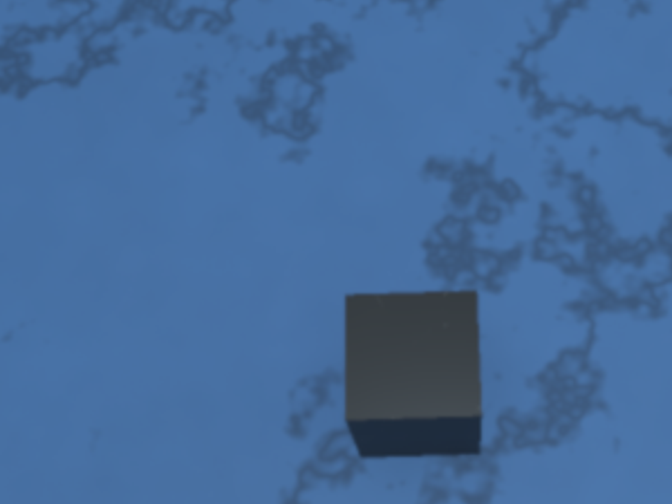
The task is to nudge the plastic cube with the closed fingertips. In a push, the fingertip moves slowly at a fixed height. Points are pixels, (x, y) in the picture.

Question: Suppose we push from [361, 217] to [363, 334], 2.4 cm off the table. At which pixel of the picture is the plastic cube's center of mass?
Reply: [416, 378]

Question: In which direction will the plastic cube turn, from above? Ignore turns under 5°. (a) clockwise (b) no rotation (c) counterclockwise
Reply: c
